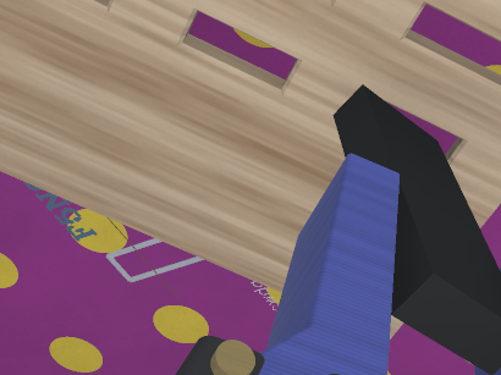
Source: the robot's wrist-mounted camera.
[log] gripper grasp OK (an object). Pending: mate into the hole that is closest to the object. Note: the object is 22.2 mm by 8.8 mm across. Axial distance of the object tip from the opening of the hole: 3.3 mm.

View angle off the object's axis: 33 deg

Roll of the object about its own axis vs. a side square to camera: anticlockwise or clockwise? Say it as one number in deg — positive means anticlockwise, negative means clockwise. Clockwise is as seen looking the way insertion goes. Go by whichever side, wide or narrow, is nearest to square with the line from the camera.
+28

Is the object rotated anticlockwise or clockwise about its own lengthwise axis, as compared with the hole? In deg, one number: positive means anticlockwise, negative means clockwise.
-18

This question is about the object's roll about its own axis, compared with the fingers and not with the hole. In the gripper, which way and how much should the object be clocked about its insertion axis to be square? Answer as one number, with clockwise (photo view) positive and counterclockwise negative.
-17°

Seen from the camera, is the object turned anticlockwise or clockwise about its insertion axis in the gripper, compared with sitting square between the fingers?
Clockwise
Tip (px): (386, 128)
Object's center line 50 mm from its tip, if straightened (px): (341, 326)
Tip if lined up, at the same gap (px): (404, 143)
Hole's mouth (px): (406, 133)

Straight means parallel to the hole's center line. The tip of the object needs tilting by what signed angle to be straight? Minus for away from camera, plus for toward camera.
+11°

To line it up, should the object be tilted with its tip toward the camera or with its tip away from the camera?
Tilt it 11° with its tip toward the camera.
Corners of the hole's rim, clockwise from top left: (368, 96), (462, 141), (442, 169), (350, 125)

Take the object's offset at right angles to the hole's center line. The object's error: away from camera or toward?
Toward the camera.

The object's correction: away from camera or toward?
Away from the camera.
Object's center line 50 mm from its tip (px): (450, 291)
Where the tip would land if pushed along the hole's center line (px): (388, 118)

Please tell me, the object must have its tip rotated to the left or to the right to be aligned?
To the right.

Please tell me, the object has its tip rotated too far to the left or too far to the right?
Too far to the left.
